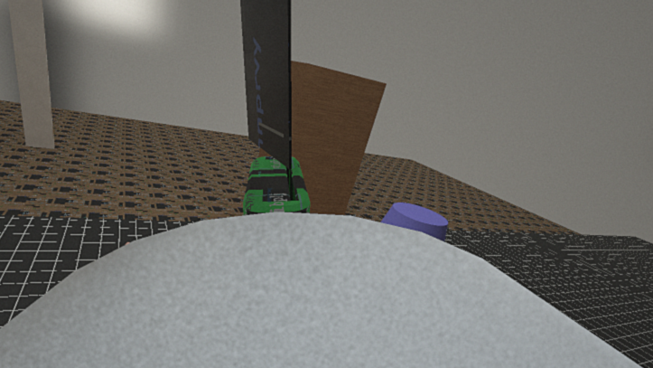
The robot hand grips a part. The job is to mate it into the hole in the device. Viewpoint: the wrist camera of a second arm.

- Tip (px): (266, 151)
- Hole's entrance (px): (289, 175)
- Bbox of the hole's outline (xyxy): [284, 158, 296, 199]
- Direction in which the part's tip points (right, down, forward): [0.02, 0.89, 0.46]
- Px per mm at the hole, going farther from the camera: 0.7
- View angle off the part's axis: 77.7 degrees
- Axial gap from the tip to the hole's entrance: 9.2 mm
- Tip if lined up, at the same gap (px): (289, 151)
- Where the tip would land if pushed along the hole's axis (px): (267, 175)
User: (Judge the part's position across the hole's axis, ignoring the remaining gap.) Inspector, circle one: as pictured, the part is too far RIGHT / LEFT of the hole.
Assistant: Left
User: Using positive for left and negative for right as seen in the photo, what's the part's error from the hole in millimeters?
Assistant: +8.6 mm
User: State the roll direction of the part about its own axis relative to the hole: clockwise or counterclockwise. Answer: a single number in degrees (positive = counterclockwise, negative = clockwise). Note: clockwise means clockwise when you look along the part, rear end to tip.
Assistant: 16.9
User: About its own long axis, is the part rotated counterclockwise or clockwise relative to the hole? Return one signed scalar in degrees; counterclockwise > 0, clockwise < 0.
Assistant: 16.9
